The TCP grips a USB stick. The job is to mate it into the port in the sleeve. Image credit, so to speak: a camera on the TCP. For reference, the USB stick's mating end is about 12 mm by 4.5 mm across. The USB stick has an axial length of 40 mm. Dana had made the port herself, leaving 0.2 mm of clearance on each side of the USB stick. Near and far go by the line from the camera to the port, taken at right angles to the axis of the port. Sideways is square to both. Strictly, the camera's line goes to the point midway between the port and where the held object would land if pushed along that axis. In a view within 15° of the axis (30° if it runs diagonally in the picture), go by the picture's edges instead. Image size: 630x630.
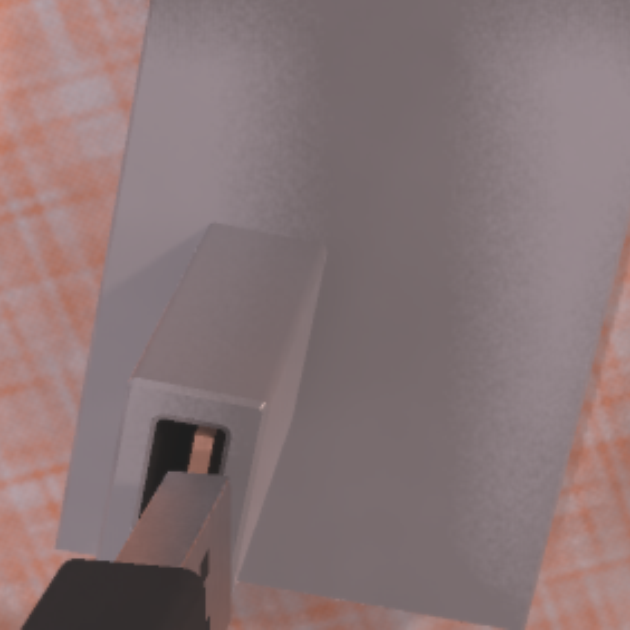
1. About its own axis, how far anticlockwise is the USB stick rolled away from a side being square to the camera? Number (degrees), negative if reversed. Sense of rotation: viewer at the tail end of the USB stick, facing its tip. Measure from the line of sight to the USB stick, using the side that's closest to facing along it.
+24
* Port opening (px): (178,497)

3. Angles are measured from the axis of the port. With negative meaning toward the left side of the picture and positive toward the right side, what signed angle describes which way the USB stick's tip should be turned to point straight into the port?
-5°

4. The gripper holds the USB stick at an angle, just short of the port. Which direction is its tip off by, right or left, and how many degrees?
Right, 5 degrees
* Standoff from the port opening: 4.0 mm
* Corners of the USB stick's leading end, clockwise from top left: (167,468), (231,474), (232,621), (169,615)
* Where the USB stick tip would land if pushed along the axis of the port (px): (214,509)
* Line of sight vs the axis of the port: 38 degrees
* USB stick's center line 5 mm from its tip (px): (175,592)

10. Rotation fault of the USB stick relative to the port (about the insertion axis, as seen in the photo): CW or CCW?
CCW

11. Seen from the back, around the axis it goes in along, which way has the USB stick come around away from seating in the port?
Counterclockwise
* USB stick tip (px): (200,545)
